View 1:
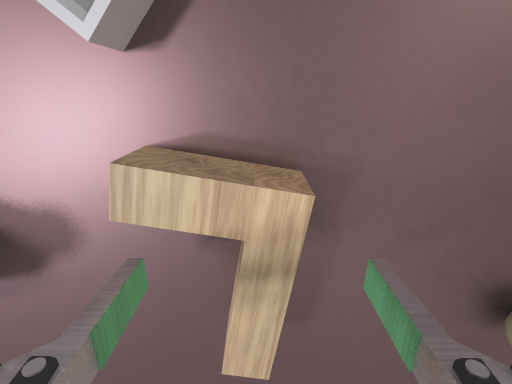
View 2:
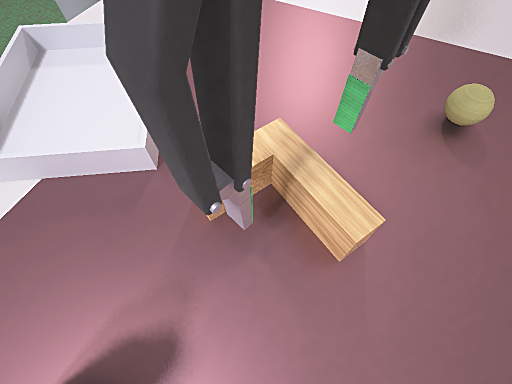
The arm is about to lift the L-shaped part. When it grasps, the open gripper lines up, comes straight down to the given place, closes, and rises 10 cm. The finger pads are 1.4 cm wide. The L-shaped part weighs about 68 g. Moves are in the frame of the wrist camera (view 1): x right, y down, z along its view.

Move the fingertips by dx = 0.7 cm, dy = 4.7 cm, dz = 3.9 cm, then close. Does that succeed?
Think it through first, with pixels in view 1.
Open fingertips: [186, 337] and [350, 338]
Their height above the table: 1.1 cm
Way in: clear.
The fingers overlap it by 2.4 cm from their tips.
Width at the pads: 2.2 cm
Once gripped, the pads press on it head-on.
Weight: about 68 g
Center of mass: [238, 243], 6.0 cm horizontally from the middle of where it's gripped
The pads can hold that.
Answer: Yes.

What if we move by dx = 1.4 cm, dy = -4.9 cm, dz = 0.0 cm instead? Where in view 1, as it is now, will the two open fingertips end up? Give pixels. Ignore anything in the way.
[179, 153] and [399, 154]

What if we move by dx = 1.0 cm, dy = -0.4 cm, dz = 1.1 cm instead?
[177, 256] and [377, 257]

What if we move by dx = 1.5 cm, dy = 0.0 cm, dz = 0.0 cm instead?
[182, 273] and [401, 274]
